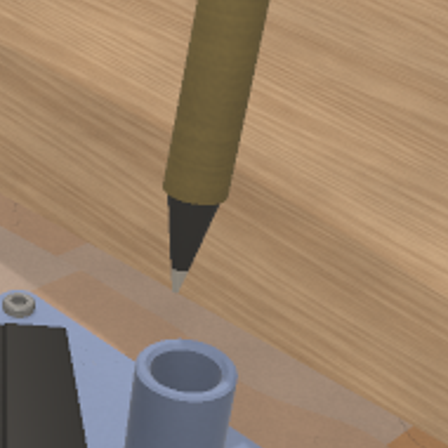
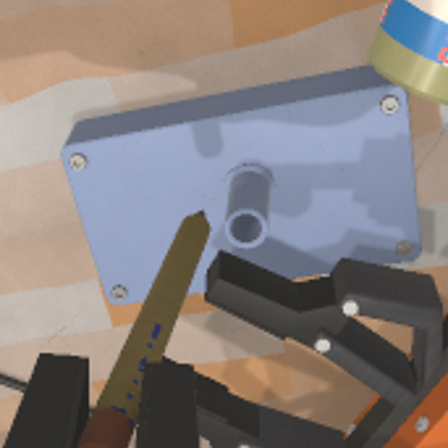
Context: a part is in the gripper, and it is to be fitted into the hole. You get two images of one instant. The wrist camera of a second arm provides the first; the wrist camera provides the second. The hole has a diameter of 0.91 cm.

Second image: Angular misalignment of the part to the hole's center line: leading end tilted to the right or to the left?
right

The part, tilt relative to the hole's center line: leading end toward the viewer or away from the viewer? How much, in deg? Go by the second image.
6° away

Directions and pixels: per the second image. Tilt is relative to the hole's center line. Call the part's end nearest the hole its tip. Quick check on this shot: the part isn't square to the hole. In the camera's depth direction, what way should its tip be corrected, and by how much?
Toward the camera, 6°

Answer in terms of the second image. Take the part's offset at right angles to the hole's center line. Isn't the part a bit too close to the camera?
Yes
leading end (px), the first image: (175, 291)
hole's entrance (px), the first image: (186, 367)
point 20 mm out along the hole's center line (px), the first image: (208, 231)
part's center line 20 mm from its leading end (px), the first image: (203, 150)
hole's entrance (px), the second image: (246, 229)
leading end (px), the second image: (203, 210)
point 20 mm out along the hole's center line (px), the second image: (243, 263)
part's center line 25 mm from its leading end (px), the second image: (189, 243)
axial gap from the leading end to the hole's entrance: 0.19 cm
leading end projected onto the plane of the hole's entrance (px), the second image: (203, 207)
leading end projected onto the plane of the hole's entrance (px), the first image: (173, 303)

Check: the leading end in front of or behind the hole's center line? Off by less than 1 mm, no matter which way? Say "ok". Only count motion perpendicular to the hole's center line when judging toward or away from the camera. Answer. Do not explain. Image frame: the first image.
behind

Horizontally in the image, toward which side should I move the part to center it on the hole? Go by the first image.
The right.

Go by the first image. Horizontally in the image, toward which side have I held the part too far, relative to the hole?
The left.
